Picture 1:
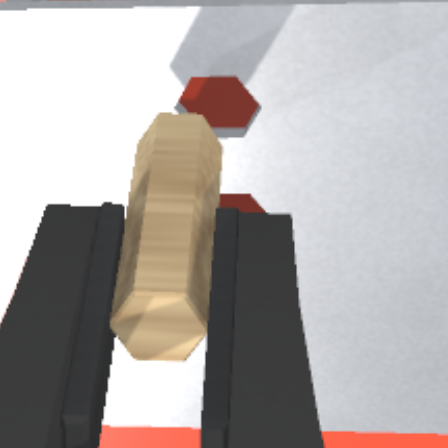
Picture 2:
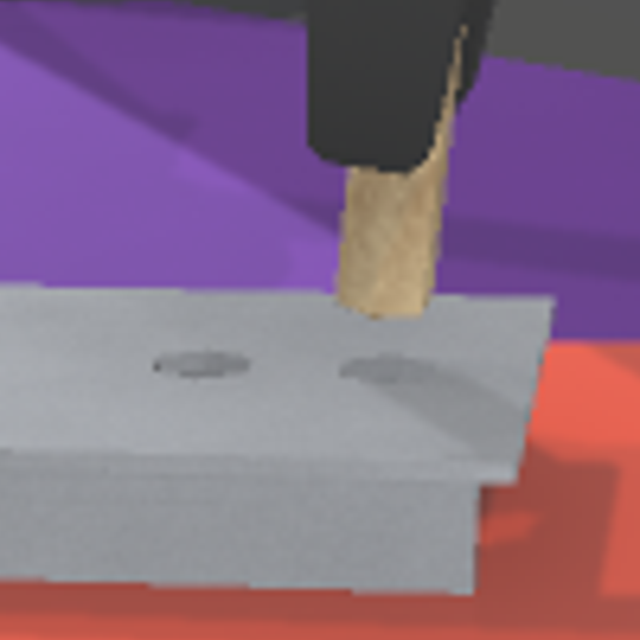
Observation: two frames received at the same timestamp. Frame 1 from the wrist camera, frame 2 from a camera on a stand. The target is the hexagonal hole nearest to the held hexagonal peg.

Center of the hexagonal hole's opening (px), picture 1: (217, 107)
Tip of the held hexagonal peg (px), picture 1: (180, 143)
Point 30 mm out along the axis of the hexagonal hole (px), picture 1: (179, 301)
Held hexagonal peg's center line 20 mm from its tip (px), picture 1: (167, 257)
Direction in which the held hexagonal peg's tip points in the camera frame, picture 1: [0.03, -0.50, 0.87]
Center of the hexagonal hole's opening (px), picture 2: (387, 369)
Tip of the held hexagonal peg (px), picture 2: (383, 302)
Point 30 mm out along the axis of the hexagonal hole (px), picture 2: (392, 43)
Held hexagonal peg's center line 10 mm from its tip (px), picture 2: (394, 199)
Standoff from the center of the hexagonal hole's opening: 5.3 mm
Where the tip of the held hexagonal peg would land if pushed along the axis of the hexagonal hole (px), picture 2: (382, 358)
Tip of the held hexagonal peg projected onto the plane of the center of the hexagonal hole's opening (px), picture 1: (186, 113)
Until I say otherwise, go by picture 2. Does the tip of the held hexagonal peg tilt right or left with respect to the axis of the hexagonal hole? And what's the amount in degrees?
5° left
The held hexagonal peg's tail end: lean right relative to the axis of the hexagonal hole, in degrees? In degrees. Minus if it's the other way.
+5
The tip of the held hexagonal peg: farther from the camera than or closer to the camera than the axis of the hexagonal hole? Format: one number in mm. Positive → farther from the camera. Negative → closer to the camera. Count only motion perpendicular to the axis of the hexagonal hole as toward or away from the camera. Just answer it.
+3.7
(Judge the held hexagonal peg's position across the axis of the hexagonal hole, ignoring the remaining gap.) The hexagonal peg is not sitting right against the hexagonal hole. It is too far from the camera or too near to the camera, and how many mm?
Too far from the camera, by 3.7 mm.
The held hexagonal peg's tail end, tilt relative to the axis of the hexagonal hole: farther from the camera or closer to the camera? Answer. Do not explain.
Closer
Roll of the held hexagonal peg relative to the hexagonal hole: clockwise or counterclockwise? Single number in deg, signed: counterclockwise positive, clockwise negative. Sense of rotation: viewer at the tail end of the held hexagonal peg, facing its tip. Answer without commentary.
-7
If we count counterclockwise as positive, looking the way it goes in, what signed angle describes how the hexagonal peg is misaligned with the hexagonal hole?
-7°
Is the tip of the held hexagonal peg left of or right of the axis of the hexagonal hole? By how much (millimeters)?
0.5 mm left
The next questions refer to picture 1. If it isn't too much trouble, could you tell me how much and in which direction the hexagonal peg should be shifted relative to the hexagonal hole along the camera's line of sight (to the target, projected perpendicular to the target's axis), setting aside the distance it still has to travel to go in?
1.8 mm toward the camera
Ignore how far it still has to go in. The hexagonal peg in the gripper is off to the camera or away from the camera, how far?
Away from the camera, 1.8 mm.
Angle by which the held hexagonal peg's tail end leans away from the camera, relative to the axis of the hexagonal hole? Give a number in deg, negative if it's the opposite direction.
-7
